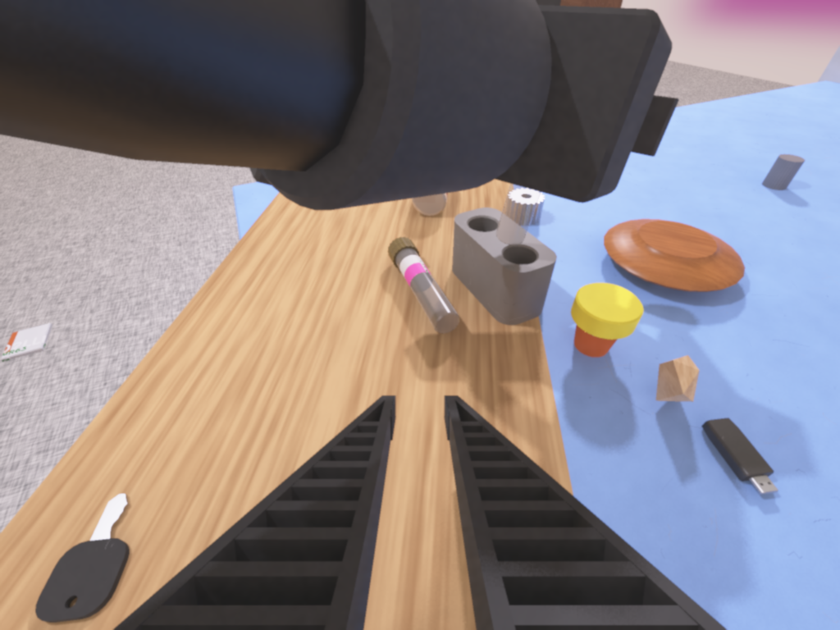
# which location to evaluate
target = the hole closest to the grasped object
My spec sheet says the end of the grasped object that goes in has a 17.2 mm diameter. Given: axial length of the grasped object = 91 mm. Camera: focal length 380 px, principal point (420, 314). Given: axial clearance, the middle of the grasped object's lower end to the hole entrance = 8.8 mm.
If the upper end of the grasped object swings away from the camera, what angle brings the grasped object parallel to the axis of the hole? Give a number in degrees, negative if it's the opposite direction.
3

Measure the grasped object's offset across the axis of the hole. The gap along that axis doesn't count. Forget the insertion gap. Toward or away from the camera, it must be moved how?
Toward the camera

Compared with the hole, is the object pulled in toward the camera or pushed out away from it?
Pushed out

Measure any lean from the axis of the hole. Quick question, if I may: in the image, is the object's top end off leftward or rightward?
It is off 8° rightward.

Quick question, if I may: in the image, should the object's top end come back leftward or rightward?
It should come back 8° leftward.

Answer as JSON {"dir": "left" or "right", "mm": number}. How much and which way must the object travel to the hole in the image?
{"dir": "right", "mm": 7.9}

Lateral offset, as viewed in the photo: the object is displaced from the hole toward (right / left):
Left

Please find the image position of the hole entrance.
(520, 253)

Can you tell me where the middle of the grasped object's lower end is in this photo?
(509, 237)

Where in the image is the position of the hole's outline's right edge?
(537, 256)

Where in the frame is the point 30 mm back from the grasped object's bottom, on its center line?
(524, 192)

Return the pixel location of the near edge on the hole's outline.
(518, 263)

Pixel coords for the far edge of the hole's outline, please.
(521, 245)

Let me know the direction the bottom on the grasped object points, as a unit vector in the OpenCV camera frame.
[-0.09, 0.67, 0.74]

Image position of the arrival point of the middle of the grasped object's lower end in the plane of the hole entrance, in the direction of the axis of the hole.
(507, 249)
